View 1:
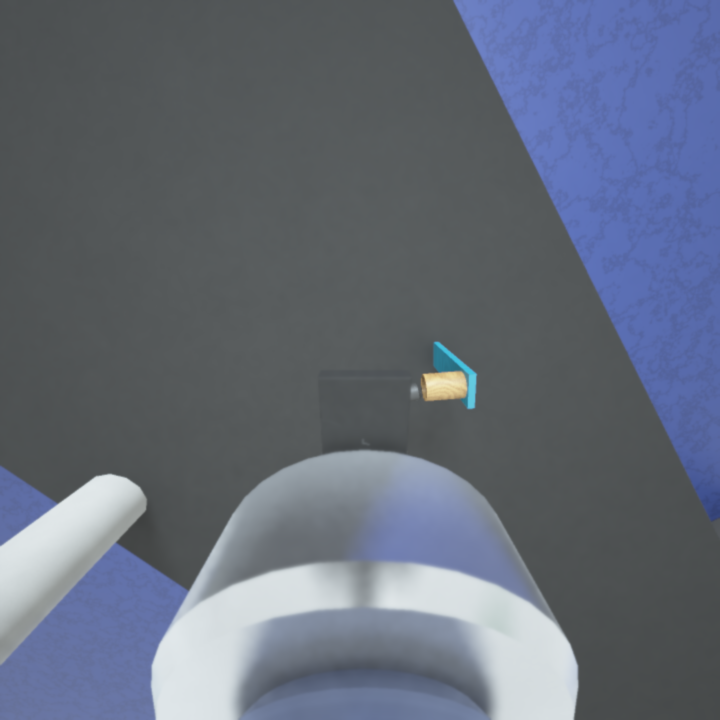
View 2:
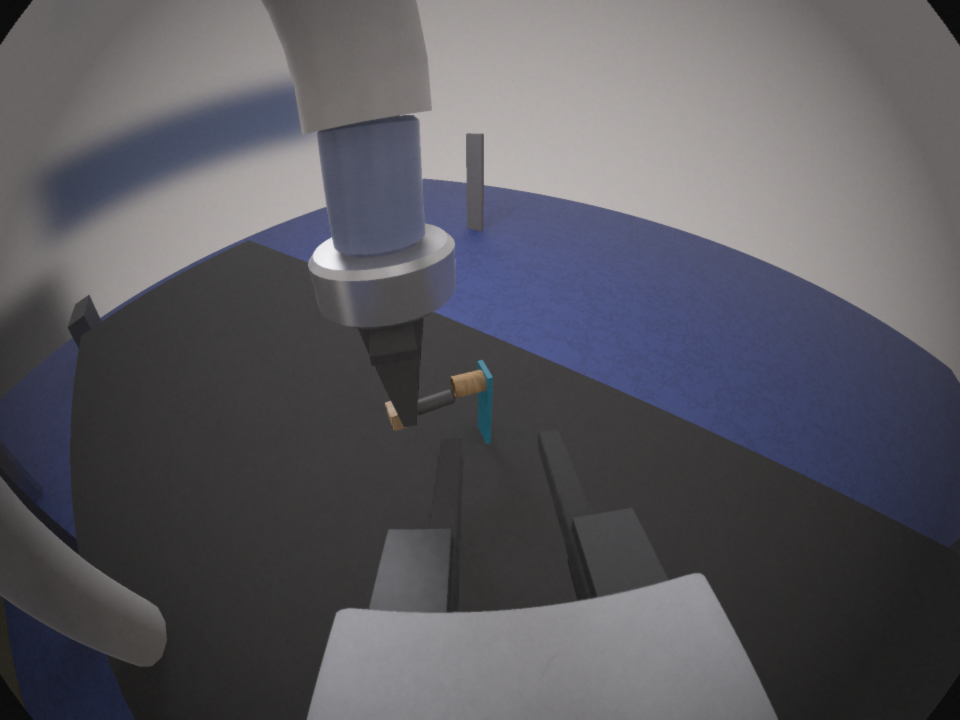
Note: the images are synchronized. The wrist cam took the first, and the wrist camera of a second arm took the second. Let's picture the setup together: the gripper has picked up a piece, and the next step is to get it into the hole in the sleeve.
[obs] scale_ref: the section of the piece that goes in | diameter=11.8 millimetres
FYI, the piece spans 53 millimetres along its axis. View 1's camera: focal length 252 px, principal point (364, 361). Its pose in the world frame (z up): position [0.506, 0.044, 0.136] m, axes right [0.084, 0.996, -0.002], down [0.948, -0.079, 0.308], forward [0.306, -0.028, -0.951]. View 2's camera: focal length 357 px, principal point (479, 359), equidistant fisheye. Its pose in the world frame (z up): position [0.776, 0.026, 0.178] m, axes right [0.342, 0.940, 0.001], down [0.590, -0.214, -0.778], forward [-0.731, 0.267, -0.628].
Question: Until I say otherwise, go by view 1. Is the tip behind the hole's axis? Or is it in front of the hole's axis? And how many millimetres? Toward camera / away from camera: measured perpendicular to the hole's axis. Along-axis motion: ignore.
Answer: behind, 6 mm

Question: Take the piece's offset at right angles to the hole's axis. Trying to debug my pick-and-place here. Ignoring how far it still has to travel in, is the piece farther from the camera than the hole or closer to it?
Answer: Farther

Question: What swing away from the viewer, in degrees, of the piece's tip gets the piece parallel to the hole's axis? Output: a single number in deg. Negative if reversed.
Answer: 3

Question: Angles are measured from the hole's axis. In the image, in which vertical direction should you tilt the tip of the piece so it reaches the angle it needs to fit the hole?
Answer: Down

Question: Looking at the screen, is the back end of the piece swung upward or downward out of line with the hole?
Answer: downward
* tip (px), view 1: (420, 390)
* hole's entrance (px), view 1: (423, 387)
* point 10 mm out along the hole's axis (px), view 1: (408, 388)
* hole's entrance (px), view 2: (453, 387)
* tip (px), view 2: (453, 395)
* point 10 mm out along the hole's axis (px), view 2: (441, 390)
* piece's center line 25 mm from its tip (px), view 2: (423, 405)
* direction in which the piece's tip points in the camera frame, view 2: [0.89, -0.29, 0.35]
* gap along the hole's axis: 2 mm
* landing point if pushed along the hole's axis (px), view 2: (455, 395)
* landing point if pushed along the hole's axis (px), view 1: (422, 390)

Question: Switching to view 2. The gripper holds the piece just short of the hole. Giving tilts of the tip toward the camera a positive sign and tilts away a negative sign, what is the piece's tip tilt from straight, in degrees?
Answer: -5°
